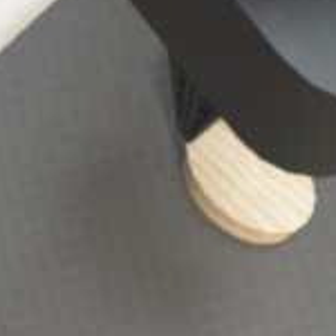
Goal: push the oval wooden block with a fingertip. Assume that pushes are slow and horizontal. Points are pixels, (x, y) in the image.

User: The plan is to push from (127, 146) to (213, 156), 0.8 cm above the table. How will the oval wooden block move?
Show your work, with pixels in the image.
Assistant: In the image, it goes mostly right.
The center of mass is at (245, 179). Projected to the push's height, it's at (243, 183).
The push's line passes above the center of mass.
Pushing right, above the center of mass, turns it clockwise.
Answer: It slides, and turns clockwise by about 15° (seen from above).
